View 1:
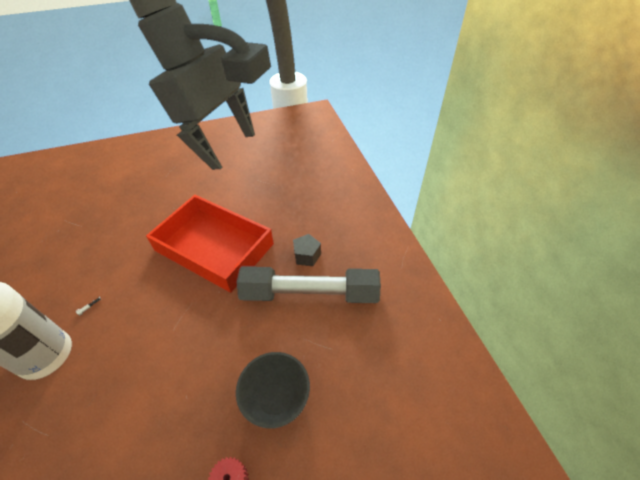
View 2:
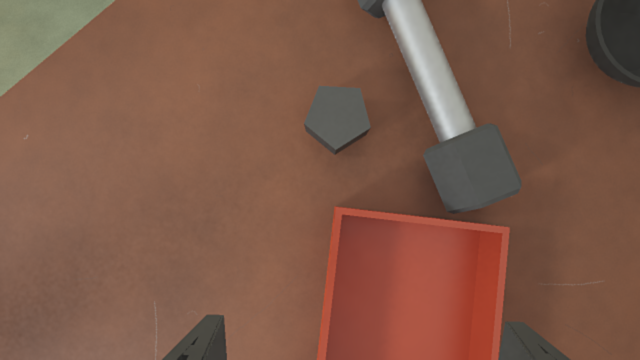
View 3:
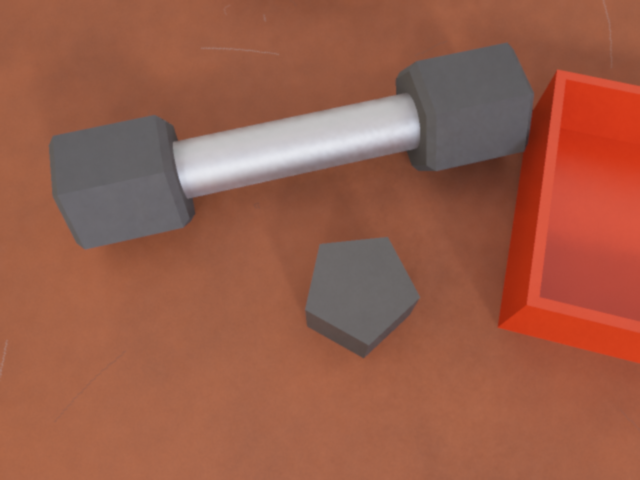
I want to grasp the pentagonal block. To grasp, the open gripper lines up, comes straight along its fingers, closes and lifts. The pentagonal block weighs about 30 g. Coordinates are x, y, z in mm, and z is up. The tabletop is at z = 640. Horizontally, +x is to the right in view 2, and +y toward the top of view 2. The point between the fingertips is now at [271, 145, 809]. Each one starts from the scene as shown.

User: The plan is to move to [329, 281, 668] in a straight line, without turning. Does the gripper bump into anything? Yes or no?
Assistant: No

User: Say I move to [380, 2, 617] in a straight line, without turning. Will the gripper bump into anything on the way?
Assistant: Yes.

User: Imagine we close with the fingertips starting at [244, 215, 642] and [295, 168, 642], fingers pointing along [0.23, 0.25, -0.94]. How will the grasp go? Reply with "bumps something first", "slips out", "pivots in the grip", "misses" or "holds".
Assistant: bumps something first

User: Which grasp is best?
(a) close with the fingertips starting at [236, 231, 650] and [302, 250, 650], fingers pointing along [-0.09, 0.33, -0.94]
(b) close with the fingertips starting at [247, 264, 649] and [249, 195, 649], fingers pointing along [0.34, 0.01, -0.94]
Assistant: (a)

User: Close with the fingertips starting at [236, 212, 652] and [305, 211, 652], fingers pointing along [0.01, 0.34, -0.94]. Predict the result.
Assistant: It slips out as the fingers close.

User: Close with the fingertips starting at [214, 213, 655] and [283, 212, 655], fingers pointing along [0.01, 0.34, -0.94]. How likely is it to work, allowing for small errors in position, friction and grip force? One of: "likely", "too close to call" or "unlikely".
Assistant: unlikely

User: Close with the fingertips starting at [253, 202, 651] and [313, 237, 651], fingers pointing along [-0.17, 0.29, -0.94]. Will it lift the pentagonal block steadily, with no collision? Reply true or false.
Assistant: true

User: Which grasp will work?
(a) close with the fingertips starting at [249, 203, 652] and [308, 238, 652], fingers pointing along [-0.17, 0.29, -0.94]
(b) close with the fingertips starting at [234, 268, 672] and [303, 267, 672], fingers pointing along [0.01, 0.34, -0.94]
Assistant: (a)

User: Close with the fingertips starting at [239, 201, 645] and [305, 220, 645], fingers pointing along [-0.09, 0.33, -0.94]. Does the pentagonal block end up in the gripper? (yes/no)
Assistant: no

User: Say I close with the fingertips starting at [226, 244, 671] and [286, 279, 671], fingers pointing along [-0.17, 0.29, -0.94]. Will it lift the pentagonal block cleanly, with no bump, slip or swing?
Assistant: No.

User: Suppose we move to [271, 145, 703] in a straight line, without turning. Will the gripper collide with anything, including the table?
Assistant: No.

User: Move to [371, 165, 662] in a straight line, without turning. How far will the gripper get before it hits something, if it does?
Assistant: About 164 mm

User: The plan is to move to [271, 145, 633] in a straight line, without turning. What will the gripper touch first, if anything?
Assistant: The tray
